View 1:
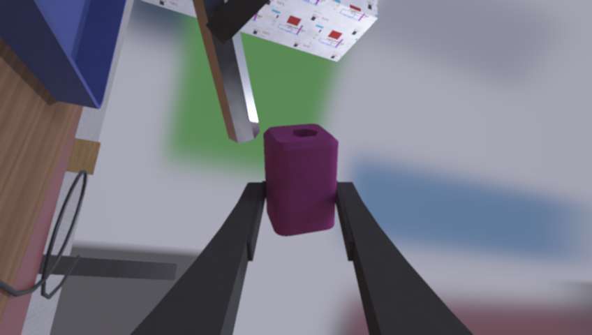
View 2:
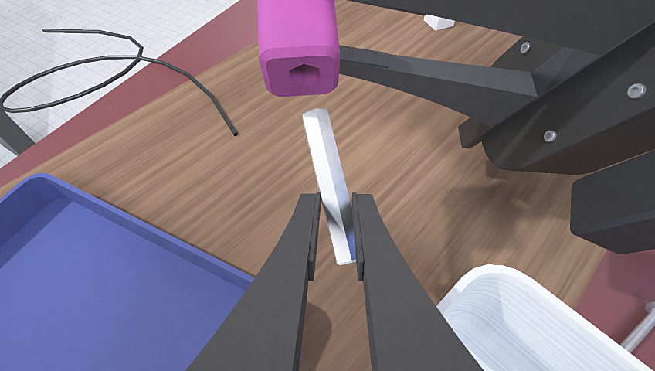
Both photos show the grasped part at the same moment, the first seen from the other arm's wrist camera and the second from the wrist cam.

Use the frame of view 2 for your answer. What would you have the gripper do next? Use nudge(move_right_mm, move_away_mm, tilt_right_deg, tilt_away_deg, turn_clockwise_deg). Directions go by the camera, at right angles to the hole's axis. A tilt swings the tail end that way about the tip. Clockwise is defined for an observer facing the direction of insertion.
nudge(-2.0, -19.6, -9, -9, -2)
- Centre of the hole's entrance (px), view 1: (303, 132)
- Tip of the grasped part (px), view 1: (244, 136)
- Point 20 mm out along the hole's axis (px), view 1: (304, 69)
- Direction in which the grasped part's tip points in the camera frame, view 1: [0.12, 0.82, 0.56]
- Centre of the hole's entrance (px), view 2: (304, 75)
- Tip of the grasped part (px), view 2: (314, 112)
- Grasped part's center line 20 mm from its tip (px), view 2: (328, 170)
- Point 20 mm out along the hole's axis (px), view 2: (309, 139)
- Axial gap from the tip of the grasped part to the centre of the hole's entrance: 1 mm
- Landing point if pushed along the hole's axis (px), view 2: (314, 110)
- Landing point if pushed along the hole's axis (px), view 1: (245, 140)
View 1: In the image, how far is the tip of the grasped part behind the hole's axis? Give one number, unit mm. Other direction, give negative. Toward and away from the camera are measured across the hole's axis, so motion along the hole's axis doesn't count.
-6
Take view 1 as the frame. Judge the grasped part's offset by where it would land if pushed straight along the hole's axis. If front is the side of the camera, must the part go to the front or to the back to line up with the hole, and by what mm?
To the back, 6 mm.
